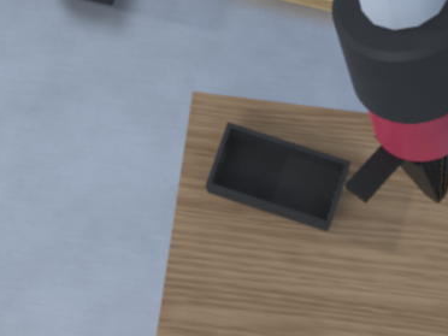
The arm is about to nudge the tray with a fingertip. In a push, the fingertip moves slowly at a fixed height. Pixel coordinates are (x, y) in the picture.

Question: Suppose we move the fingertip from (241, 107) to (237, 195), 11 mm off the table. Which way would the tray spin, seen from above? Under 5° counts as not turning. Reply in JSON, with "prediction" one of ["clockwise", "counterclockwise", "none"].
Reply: {"prediction": "counterclockwise"}
